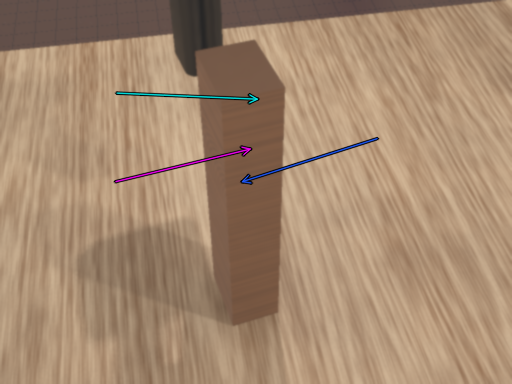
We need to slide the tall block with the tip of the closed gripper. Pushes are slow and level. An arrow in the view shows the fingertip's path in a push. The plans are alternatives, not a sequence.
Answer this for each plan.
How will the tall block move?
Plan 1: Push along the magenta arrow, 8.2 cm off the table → It starts to tip over.
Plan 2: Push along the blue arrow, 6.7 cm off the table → It starts to tip over.
